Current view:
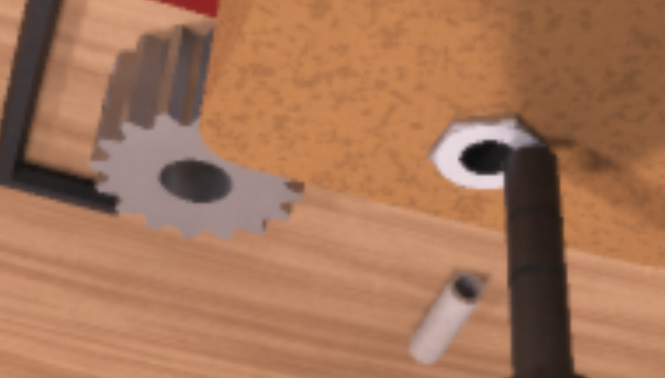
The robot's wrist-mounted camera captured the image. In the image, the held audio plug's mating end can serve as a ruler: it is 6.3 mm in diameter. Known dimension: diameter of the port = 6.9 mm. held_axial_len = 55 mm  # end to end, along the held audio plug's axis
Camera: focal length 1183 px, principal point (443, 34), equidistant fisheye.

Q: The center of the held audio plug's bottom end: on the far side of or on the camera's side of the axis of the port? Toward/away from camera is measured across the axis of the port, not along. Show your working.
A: Tip at (530, 156), port at (488, 158)
Gap along the axis ≈ 1.3 mm
Pushed straight in, it lands at (529, 147)
Its miss has a component of 8.6 px towards the camera
Scale that way ≈ 5.12 px/mm
Offset = 8.6 / 5.12 = 1.7 mm
=> camera's side

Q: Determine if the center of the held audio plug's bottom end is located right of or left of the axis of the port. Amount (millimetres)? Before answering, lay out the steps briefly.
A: Tip at (530, 156), port at (488, 158)
Gap along the axis ≈ 1.3 mm
Pushed straight in, it lands at (529, 147)
Its miss has a component of 41.3 px right
Scale that way ≈ 8.56 px/mm
Offset = 41.3 / 8.56 = 4.8 mm
=> right, 4.8 mm

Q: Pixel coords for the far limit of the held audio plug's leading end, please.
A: (530, 167)

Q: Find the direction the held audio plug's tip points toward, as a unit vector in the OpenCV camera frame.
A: [-0.01, -0.74, 0.68]

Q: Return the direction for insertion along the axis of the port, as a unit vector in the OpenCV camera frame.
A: [-0.01, -0.74, 0.68]

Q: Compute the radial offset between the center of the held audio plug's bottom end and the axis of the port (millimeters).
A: 5.1 mm
